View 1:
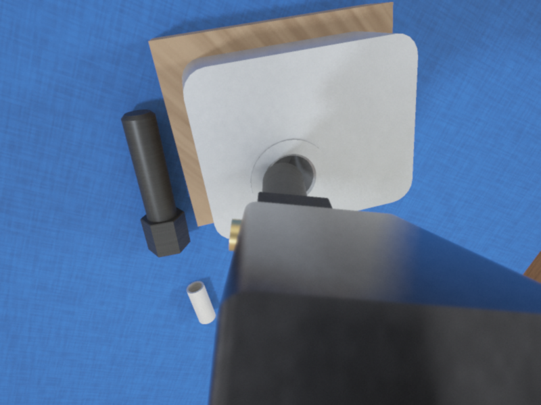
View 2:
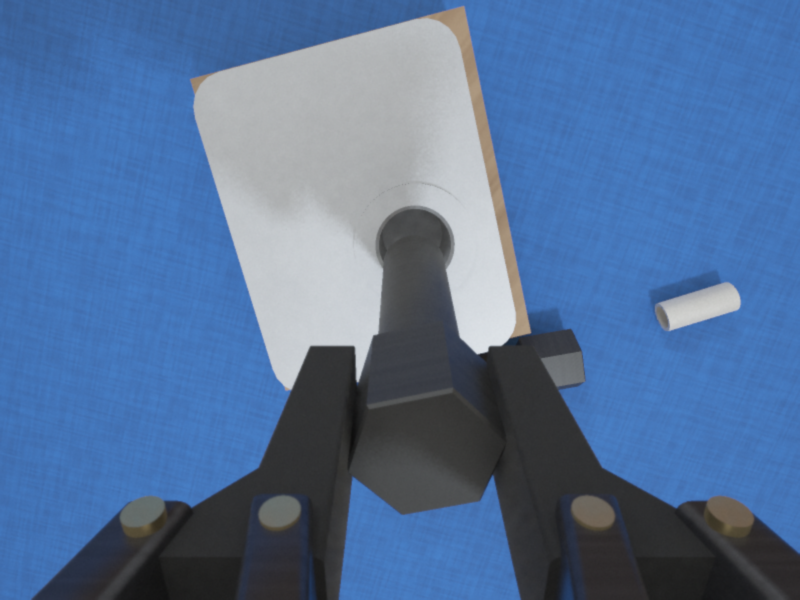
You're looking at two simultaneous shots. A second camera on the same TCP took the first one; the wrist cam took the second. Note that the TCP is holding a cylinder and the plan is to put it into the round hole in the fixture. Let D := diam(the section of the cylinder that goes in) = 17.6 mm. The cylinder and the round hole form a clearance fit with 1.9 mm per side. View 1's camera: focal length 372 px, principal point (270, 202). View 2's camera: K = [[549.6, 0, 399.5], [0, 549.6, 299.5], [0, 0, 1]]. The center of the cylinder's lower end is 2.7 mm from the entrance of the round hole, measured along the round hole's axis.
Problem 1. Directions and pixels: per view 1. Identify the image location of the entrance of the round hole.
(291, 179)

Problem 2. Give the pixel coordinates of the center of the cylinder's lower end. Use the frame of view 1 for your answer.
(282, 180)

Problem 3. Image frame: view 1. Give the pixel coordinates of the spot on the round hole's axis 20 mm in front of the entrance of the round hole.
(304, 198)

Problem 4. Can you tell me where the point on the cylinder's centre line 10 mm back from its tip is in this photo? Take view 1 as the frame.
(283, 189)

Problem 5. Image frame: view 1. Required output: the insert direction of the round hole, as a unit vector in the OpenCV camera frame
[-0.22, -0.43, 0.88]

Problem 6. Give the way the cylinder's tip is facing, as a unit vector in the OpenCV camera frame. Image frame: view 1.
[0.00, -0.42, 0.91]

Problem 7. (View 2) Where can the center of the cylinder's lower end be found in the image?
(413, 262)

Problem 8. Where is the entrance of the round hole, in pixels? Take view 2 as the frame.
(415, 245)

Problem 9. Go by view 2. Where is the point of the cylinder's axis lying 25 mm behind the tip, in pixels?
(416, 297)

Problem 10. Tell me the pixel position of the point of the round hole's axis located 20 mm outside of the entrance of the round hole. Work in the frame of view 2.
(417, 254)

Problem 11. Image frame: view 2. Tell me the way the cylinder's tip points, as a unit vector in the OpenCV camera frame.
[0.00, -0.42, 0.91]

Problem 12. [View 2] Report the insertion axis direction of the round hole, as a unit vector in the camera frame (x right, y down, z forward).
[0.00, -0.21, 0.98]

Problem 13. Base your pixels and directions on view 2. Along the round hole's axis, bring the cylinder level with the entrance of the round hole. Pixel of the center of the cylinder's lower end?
(413, 260)

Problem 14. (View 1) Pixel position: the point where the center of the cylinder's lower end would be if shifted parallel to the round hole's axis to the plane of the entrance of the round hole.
(281, 178)

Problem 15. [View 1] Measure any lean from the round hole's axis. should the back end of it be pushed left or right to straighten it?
right

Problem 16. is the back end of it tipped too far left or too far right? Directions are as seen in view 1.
left

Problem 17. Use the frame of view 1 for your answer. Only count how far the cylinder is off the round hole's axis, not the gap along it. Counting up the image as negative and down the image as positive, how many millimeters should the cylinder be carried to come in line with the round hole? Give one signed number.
+0.9 mm

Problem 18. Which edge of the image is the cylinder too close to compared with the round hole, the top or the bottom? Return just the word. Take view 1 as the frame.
top
